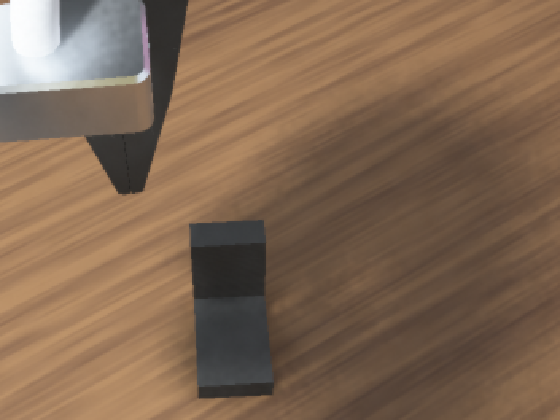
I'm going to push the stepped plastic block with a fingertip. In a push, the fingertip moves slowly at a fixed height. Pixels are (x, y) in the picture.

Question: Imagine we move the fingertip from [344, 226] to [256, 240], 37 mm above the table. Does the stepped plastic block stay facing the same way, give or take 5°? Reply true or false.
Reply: false
